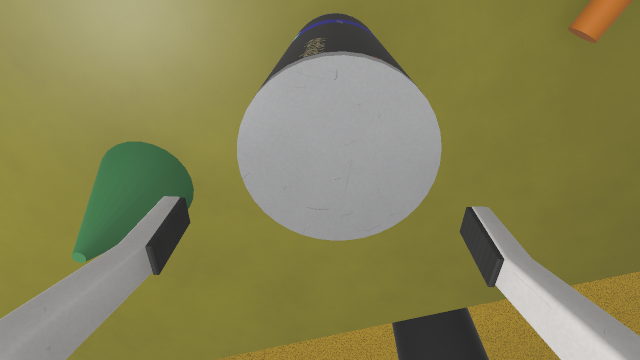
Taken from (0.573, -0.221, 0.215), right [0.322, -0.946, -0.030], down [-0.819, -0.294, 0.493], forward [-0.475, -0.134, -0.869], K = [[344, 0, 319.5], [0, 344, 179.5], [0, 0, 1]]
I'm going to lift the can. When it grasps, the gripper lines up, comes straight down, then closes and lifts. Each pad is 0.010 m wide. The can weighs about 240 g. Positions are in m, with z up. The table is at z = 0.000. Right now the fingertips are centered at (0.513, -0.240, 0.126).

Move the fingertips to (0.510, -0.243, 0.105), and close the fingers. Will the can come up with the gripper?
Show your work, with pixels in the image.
Open fingertips: (217, 186) and (447, 193)
Their height above the table: 0.105 m
Way in: clear.
The fingers overlap it by 0.029 m from their tips.
They meet a corner or a slope.
That's too steep for friction to hold.
Answer: No
